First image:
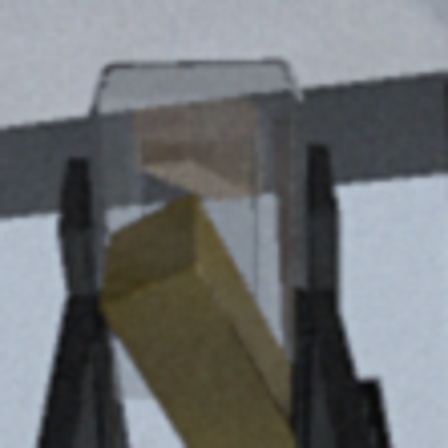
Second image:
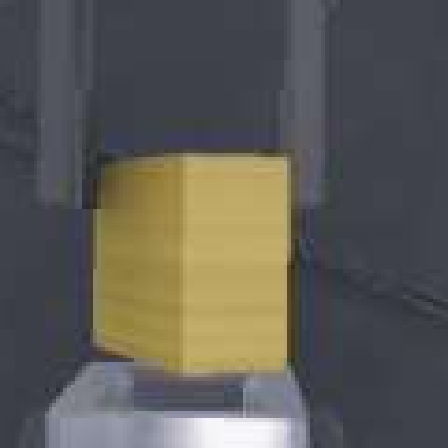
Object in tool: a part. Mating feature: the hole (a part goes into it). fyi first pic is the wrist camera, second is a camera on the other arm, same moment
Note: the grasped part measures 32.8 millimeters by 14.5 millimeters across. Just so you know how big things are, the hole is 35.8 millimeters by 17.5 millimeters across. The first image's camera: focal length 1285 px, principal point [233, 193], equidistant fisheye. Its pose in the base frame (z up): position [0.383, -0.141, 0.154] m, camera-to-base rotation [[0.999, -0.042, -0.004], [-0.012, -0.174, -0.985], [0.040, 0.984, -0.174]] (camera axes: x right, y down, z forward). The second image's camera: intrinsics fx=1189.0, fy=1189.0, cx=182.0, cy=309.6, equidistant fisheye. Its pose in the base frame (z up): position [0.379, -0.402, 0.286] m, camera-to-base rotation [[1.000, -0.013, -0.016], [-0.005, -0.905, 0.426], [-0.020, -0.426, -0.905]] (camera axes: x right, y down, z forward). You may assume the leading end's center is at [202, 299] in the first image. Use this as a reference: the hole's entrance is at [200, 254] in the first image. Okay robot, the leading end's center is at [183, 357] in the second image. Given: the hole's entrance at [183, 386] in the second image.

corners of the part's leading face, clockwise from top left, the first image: [109, 231], [195, 189], [290, 362], [209, 400]
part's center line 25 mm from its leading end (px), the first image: [204, 376]
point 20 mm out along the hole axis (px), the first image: [202, 309]
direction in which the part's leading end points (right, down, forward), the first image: [-0.04, -0.35, 0.94]
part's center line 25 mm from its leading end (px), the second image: [185, 175]
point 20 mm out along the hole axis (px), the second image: [185, 246]
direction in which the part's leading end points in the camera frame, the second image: [-0.01, 1.00, 0.09]
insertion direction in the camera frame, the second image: [-0.01, 1.00, 0.09]
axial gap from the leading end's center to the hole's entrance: 5 mm
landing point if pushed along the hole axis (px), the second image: [182, 392]
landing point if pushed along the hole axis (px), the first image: [201, 286]

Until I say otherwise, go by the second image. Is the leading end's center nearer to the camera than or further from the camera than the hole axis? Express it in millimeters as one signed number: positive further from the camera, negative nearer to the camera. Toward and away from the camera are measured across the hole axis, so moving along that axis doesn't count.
-5

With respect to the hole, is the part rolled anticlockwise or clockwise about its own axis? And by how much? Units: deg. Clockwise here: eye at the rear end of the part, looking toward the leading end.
anticlockwise, 25.9°

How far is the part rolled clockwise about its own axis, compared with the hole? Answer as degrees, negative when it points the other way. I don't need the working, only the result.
-25.9

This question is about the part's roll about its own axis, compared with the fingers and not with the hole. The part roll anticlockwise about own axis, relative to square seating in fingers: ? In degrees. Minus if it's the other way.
25.9
